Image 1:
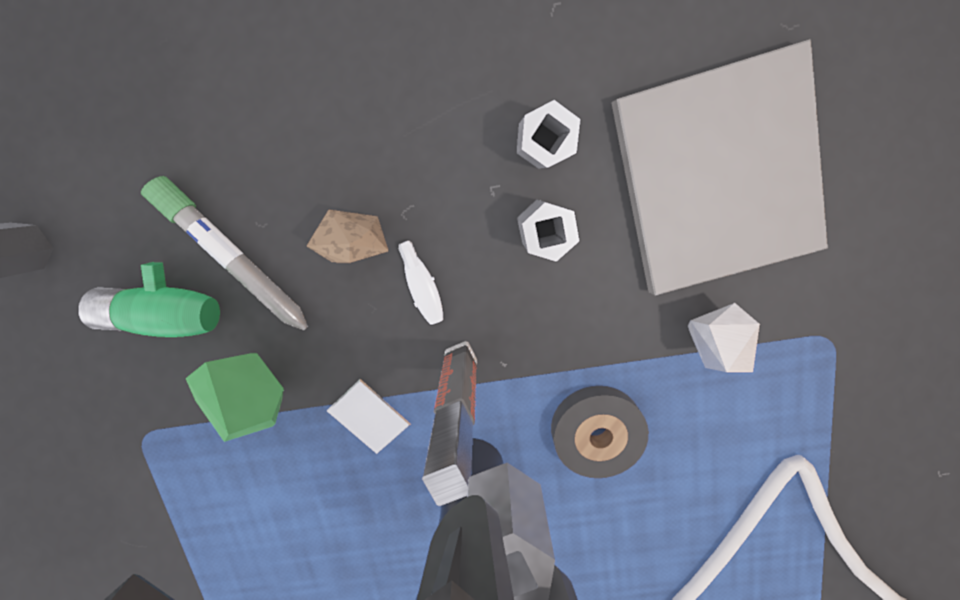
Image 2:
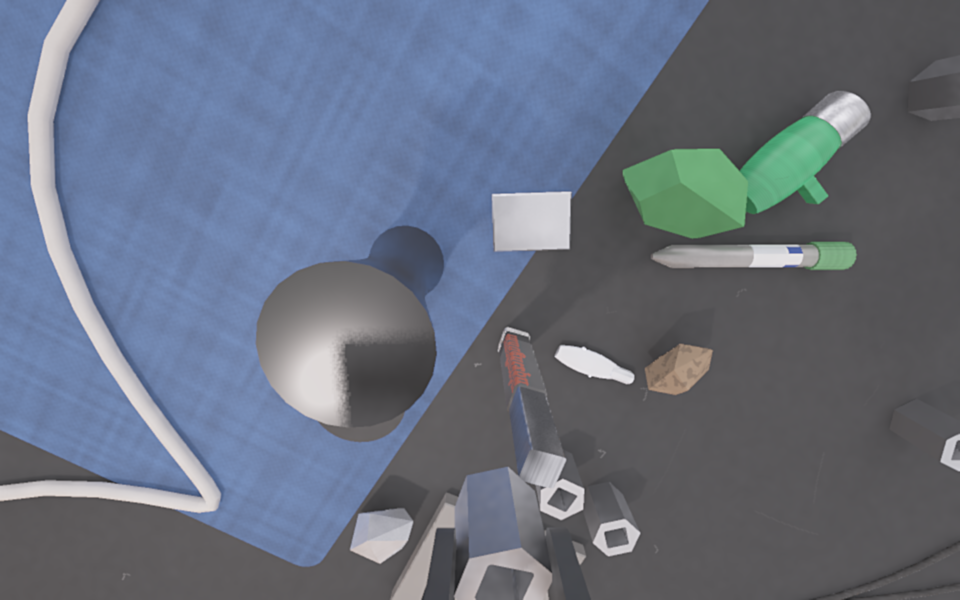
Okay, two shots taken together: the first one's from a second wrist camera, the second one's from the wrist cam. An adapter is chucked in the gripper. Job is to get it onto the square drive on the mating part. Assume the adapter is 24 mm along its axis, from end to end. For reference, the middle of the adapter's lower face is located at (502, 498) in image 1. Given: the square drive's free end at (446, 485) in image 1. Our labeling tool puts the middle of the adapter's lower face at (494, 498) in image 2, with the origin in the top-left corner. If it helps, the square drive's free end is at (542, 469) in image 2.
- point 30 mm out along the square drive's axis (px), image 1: (434, 594)
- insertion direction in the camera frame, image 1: [0.00, -0.27, 0.96]
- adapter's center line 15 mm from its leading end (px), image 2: (500, 549)
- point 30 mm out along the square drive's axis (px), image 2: (566, 576)
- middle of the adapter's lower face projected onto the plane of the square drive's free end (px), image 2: (494, 497)
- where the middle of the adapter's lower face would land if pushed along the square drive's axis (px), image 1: (502, 496)

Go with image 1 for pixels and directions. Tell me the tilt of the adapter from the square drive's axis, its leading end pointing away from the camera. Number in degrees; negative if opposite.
3

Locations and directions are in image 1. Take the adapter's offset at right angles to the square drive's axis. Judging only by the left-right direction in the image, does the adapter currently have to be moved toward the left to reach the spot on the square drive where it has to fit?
Yes

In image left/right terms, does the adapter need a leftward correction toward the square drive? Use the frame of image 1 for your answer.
Yes

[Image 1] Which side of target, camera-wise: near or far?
Far.

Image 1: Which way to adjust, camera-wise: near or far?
Near.

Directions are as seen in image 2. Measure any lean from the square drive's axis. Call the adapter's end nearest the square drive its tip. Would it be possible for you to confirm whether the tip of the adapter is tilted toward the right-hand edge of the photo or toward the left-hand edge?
It is tilted toward the left-hand edge.

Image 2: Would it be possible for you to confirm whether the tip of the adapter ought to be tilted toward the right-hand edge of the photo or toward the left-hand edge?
It ought to be tilted toward the right-hand edge.
